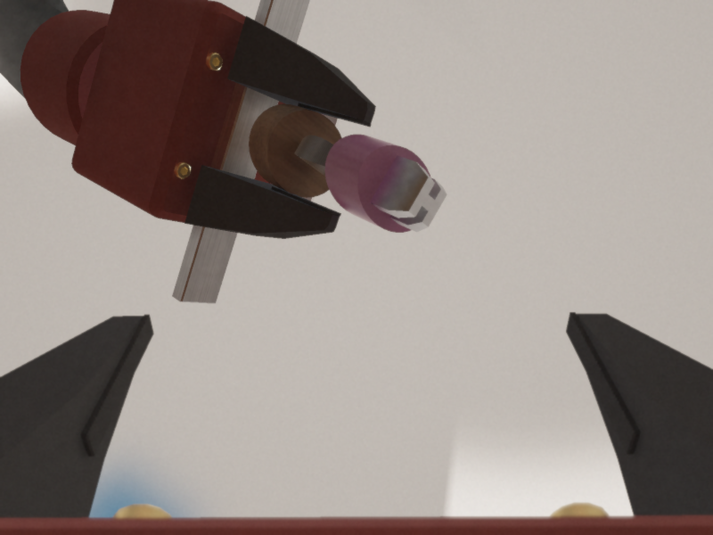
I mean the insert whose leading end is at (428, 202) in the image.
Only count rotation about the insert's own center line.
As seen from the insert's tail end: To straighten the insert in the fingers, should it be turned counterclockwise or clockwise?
Clockwise
